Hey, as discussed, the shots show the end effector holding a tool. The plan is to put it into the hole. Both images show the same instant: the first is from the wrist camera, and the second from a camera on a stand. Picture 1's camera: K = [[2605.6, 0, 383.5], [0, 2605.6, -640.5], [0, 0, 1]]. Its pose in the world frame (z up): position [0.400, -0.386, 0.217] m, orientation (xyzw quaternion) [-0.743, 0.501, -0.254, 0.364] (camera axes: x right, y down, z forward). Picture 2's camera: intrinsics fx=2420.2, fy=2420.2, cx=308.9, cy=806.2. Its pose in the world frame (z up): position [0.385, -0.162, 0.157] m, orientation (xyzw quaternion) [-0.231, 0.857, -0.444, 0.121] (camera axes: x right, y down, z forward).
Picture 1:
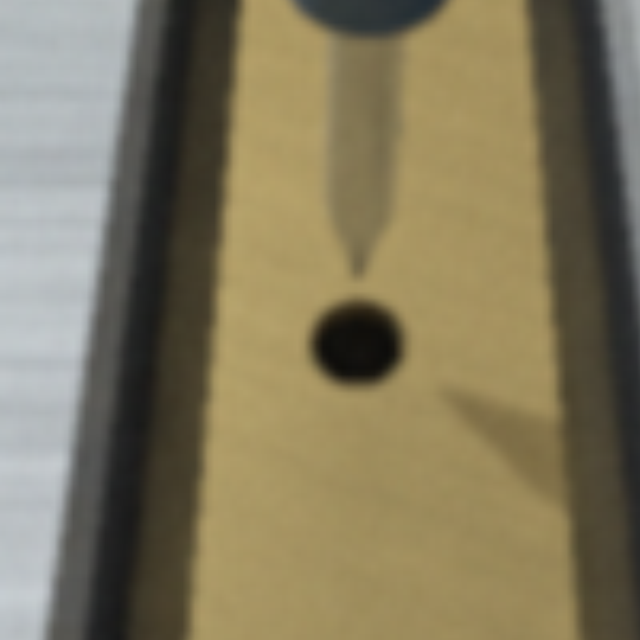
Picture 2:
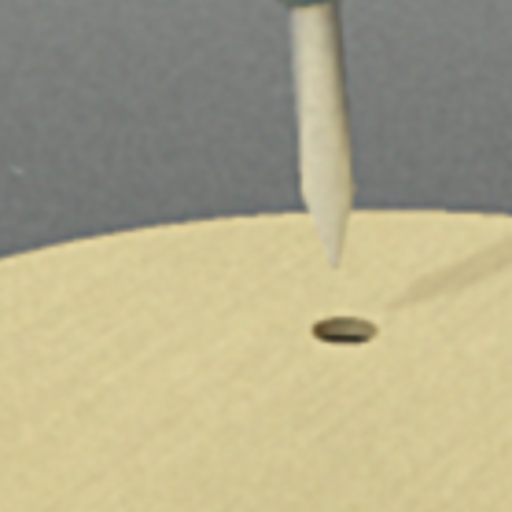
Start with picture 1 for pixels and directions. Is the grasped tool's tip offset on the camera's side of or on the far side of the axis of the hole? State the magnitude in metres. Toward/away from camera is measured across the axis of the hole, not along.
Far side, 0.001 m
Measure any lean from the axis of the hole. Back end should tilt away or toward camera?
toward
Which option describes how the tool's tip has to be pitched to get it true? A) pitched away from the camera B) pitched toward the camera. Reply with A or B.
A
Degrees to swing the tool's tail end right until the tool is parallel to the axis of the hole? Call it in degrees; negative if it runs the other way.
-1
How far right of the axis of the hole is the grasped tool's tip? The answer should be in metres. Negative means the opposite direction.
0.000
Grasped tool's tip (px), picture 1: [357, 274]
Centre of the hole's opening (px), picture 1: [357, 342]
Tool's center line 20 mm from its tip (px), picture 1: [365, 58]
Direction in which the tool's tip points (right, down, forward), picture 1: [-0.03, 0.85, 0.53]
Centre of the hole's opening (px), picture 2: [344, 330]
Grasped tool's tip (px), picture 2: [335, 267]
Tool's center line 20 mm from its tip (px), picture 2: [317, 55]
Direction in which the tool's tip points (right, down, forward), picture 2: [0.09, 0.83, 0.55]
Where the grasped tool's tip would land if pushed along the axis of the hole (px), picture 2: [335, 330]
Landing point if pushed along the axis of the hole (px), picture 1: [357, 330]
